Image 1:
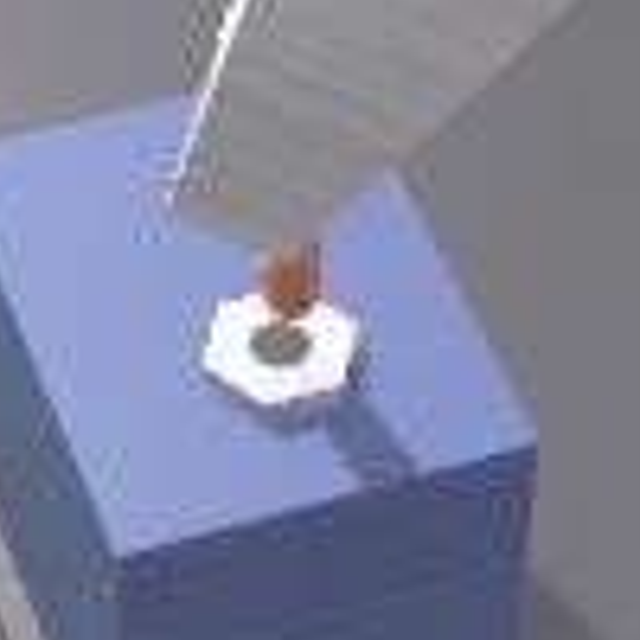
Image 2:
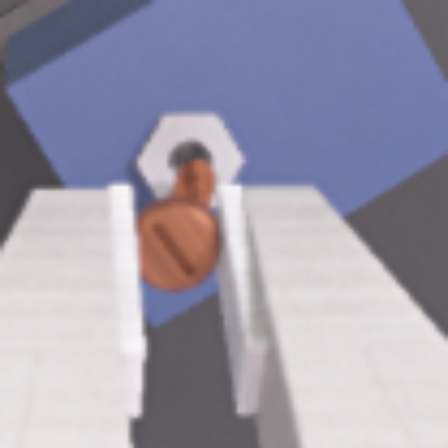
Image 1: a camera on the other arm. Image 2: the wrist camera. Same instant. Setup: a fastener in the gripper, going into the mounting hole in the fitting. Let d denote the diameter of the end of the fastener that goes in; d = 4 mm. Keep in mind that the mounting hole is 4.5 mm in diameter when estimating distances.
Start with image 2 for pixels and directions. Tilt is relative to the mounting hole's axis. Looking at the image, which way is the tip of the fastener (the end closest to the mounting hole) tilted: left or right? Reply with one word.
right

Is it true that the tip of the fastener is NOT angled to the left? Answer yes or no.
yes

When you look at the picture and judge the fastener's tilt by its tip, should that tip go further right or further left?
The tip should go further left.
